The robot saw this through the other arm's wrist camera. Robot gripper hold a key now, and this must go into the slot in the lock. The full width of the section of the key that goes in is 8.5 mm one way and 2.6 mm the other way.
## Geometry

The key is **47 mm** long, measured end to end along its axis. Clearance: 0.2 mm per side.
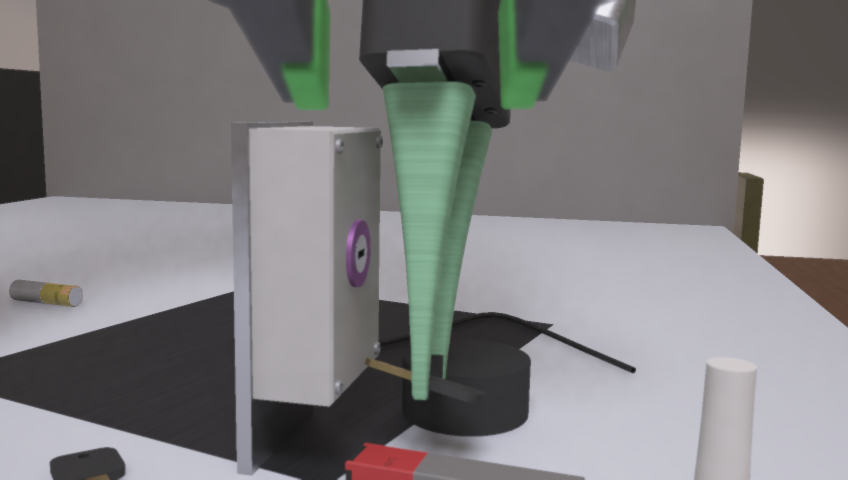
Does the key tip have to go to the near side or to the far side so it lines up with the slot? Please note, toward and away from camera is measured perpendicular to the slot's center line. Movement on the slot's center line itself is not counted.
near side
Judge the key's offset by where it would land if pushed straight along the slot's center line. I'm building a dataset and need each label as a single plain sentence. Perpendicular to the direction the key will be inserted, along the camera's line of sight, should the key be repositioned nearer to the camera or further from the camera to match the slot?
It should be repositioned nearer to the camera.
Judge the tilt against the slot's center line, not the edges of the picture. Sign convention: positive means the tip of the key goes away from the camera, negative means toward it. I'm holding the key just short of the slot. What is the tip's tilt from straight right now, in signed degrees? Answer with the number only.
3
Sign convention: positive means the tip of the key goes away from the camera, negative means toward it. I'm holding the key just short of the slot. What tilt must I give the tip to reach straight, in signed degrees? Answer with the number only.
-3
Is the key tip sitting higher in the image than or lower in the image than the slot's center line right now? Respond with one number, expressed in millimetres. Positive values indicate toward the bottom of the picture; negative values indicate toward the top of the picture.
41
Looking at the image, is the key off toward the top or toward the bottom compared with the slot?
It's off toward the bottom of the image.
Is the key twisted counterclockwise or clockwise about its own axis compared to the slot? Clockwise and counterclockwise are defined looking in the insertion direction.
clockwise
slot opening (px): (361, 253)
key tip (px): (366, 360)
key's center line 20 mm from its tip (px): (413, 376)
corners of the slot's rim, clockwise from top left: (357, 251), (364, 247), (364, 255), (357, 259)
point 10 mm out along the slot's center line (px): (386, 255)
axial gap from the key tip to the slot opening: 2 mm
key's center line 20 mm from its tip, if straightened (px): (416, 365)
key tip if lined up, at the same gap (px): (365, 253)
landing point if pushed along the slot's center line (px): (361, 360)
